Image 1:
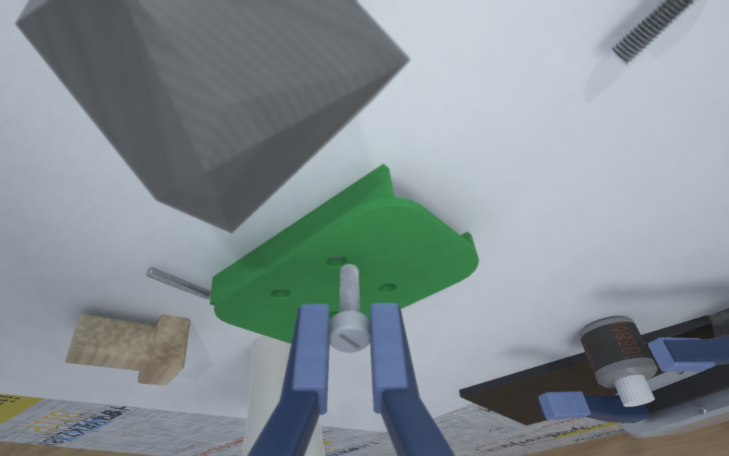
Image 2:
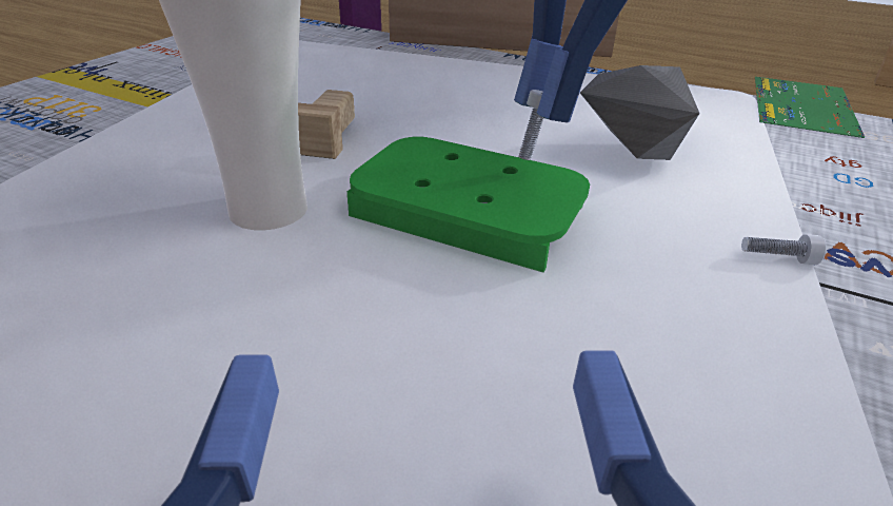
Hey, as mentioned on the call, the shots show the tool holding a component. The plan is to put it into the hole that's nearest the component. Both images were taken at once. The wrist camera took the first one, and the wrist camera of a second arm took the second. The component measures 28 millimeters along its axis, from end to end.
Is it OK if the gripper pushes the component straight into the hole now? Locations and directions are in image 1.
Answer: Not yet. Tilt the component's tail end 4° to the right and 15° away from the viewer, pivoting on its tip. Shift the component 3.8 mm to the left and 4.6 mm away from the viewer. Then slide it straight in.
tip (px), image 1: [349, 270]
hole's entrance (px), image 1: [336, 262]
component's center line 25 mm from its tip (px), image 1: [349, 333]
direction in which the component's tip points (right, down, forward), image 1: [-0.03, -0.61, 0.79]
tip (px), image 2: [524, 158]
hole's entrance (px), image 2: [509, 170]
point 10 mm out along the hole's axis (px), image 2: [511, 148]
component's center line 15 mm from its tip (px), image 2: [534, 123]
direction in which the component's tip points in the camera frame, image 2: [-0.23, 0.88, 0.41]
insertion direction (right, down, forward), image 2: [-0.02, 0.82, 0.57]
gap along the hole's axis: 6.5 mm
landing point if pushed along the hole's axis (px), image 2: [523, 172]
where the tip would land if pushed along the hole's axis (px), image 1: [347, 253]
